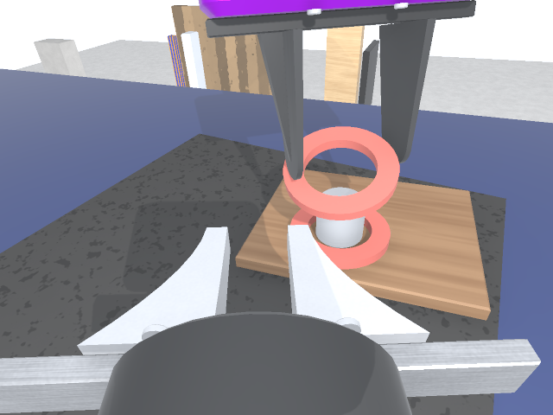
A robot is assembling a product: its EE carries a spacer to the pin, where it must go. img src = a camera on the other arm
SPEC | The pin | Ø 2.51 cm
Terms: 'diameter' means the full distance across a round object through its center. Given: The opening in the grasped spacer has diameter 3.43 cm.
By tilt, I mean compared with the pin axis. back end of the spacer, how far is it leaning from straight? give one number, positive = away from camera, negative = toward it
-20°

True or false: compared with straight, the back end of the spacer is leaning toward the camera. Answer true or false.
true

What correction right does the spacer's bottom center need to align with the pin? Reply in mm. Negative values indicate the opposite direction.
2.0

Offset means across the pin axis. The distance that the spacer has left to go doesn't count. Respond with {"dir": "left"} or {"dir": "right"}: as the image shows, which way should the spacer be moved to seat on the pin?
{"dir": "right"}

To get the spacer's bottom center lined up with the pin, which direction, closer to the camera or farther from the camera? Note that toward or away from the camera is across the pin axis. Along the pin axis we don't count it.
farther

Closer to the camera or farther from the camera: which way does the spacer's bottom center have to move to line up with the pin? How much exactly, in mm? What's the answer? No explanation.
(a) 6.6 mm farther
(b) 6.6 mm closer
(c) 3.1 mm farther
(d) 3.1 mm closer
c

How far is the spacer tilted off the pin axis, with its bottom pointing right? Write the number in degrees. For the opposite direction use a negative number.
3

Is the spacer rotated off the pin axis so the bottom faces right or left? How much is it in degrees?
right, 3 degrees

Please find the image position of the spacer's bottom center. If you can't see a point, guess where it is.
(339, 173)

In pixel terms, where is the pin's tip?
(341, 198)

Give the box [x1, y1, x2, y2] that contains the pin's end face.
[320, 187, 363, 211]

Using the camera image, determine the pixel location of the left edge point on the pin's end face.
(320, 197)

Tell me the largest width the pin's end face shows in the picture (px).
43 px

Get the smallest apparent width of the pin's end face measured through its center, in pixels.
24 px

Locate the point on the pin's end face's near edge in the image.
(340, 210)

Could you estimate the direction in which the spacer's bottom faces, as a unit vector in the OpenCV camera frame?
[0.15, 0.56, 0.82]

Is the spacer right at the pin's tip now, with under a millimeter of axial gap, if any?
no

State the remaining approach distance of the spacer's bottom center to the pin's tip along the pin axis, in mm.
16.0 mm

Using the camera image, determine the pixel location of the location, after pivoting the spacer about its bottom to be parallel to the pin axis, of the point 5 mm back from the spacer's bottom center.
(340, 164)

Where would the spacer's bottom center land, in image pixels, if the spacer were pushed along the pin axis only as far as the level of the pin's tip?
(337, 201)

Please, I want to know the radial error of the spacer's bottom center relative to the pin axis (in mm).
3.7 mm
